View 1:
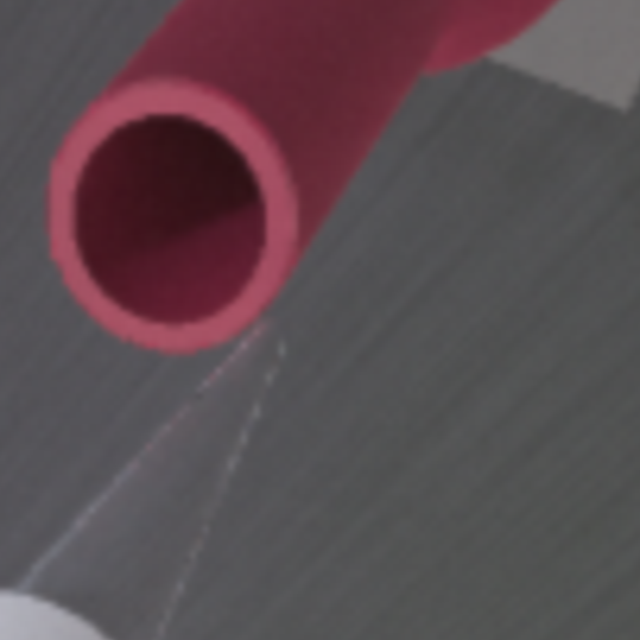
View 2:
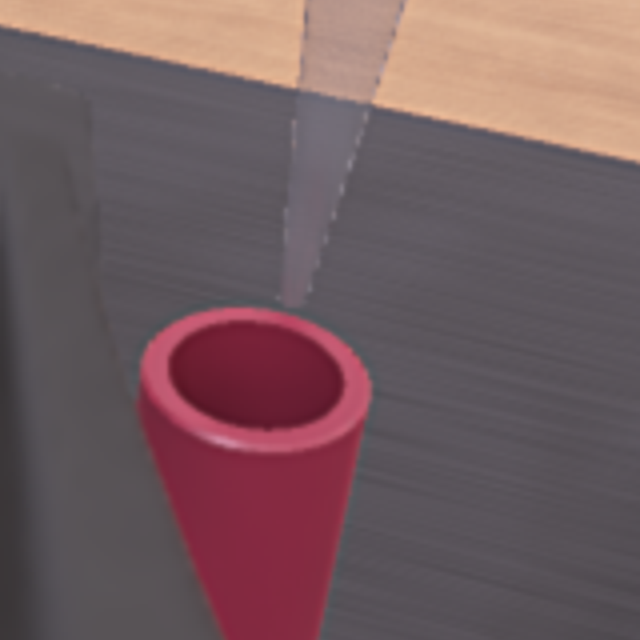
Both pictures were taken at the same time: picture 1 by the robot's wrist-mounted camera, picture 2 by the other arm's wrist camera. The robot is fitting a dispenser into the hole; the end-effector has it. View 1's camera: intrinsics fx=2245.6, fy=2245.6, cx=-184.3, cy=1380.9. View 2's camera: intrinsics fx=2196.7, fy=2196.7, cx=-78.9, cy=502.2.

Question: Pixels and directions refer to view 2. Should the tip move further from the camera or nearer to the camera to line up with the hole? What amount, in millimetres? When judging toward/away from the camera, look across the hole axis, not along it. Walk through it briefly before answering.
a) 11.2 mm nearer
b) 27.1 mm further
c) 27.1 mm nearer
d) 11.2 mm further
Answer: View 2: tip at [292, 300], hole at [256, 374]
View 1: tip at [274, 331], hole at [168, 222]
Let g be the gap along the axis, d the offset away from view 2's camera, and s the offset to the right in view 2
s ≈ 2.0 mm
In view 2 it looks 6.9 mm out along the axis: 0.79 g + 0.61 d = 6.9
In view 1 it looks 11.3 mm across the axis (right is positive): 0.99 d + 0.11 s = 11.3
Solving: g = 0.1 mm, d = 11.2 mm
=> a
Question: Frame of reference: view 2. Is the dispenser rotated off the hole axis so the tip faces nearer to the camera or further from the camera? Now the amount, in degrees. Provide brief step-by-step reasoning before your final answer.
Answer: If it were straight, the dispenser would be seen about 54° from end-on
It's seen about 54° from end-on
Its tail end leans 54 - 54 = 0°
=> 0 degrees
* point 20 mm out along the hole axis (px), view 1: [80, 340]
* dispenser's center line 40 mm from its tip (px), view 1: [95, 608]
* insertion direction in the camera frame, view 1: [0.40, -0.71, 0.58]
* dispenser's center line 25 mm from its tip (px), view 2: [343, 54]
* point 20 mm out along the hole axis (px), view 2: [289, 176]
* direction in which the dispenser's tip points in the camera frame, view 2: [-0.05, 0.74, 0.67]
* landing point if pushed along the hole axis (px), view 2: [291, 302]
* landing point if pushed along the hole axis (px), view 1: [275, 330]
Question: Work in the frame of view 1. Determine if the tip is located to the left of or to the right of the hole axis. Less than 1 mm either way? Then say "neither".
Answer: right
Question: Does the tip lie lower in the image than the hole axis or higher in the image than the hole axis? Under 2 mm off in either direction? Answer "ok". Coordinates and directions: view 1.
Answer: lower
